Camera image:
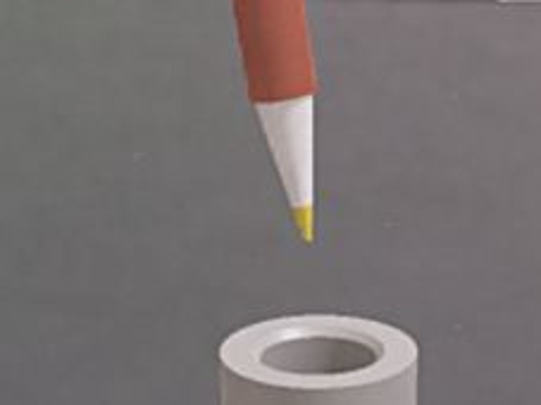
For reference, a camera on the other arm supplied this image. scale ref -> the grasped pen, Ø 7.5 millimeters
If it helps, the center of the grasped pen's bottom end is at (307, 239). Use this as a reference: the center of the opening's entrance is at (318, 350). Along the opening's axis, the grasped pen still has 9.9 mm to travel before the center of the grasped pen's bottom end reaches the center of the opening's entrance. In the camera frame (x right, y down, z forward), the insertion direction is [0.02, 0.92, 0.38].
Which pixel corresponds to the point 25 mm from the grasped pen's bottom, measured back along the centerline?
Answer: (269, 14)

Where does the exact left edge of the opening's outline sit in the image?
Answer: (259, 350)

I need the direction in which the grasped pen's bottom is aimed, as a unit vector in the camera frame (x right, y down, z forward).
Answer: [0.18, 0.93, 0.32]

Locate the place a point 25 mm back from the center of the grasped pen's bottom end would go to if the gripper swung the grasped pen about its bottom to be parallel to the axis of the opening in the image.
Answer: (306, 13)

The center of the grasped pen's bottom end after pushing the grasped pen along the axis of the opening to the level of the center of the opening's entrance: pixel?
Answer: (308, 323)

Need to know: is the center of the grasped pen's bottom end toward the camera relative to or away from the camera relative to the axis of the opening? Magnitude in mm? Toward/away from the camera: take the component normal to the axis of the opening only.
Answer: away, 8 mm

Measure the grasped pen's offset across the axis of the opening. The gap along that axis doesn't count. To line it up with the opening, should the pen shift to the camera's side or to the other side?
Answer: the camera's side

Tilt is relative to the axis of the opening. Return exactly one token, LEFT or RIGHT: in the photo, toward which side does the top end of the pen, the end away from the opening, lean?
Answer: LEFT

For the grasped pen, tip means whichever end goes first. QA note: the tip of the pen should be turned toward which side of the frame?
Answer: Left

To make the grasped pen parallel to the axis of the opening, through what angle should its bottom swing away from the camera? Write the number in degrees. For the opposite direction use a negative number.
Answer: +3

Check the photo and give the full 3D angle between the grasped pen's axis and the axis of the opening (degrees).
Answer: 10°
